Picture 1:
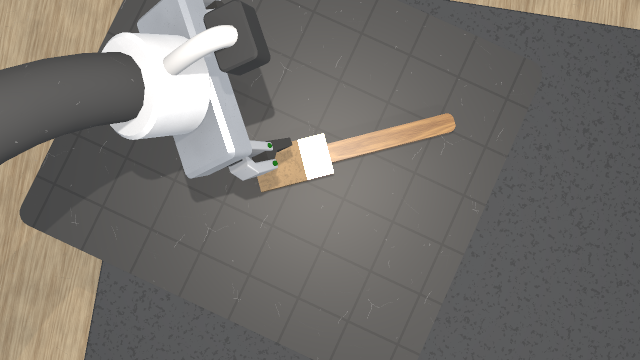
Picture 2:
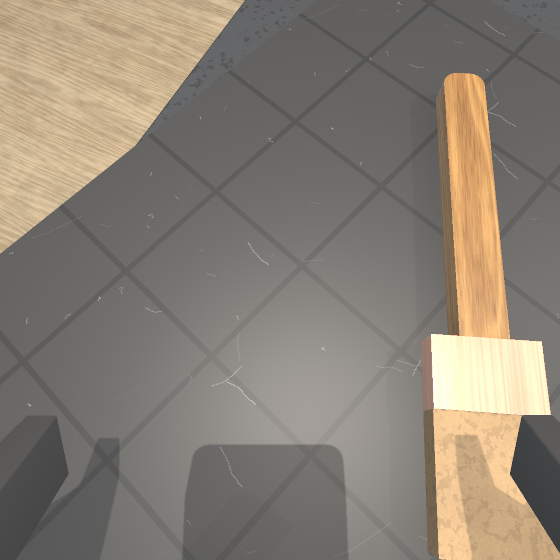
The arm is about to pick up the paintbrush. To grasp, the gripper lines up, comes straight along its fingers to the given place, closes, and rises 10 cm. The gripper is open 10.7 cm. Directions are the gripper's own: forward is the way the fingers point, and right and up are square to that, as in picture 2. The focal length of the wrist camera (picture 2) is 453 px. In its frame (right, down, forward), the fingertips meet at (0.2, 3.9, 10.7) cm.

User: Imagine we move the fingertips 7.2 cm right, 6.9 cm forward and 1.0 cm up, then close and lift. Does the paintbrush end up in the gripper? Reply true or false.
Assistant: true

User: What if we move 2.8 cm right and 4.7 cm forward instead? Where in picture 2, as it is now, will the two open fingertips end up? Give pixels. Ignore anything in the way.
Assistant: (210, 350) and (532, 349)

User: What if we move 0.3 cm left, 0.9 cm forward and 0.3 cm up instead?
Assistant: (65, 410) and (488, 410)

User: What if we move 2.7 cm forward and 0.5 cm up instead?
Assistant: (102, 368) and (474, 367)

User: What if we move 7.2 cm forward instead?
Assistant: (149, 318) and (425, 317)
